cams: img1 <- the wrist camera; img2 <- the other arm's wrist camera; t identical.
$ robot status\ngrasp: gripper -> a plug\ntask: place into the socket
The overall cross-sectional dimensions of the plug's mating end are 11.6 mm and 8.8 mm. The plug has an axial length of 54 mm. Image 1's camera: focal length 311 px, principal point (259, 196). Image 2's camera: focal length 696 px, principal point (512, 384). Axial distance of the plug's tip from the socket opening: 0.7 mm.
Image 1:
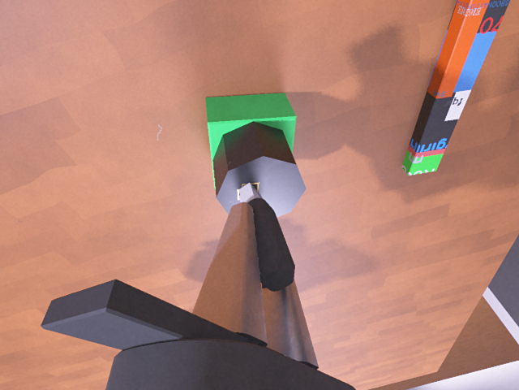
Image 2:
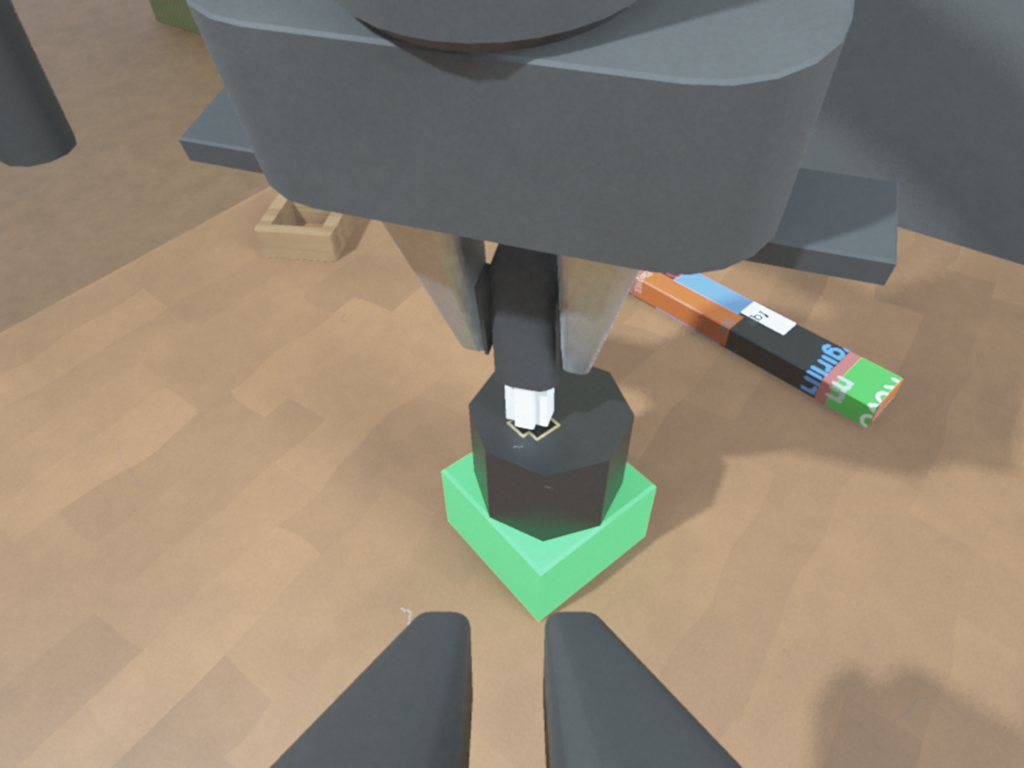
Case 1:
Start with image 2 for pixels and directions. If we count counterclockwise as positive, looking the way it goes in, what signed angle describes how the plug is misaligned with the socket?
32.6°

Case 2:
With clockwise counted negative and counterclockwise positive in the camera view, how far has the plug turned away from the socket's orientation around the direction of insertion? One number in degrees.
+32.6°
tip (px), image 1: (250, 192)

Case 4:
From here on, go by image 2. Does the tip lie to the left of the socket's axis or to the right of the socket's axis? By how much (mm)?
0.7 mm left
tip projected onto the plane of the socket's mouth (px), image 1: (250, 191)
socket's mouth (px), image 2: (532, 418)
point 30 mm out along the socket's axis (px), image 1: (260, 239)

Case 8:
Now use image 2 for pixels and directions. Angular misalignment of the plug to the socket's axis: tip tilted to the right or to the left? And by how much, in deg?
1.4° right
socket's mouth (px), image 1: (250, 193)
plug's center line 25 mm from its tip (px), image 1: (261, 227)
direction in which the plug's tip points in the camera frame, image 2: [0.03, 0.76, 0.65]

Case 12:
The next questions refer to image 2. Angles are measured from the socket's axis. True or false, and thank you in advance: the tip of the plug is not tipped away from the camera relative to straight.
True

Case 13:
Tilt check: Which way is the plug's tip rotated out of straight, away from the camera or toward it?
The tip is rotated 5.3° toward the camera.
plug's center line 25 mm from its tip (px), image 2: (528, 342)

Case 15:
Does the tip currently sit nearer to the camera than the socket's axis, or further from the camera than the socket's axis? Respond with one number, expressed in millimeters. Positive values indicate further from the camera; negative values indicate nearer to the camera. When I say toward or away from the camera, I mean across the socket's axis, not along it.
0.8

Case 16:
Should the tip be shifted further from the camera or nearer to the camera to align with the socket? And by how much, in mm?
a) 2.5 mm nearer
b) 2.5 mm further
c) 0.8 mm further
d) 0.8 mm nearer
d
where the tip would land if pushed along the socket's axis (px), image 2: (530, 416)
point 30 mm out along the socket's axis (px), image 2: (534, 338)
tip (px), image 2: (530, 414)
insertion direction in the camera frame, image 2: [0.01, 0.70, 0.71]

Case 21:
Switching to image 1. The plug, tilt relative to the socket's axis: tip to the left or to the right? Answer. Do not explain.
left

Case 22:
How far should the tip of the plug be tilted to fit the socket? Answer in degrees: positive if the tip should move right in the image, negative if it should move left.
+3.2°
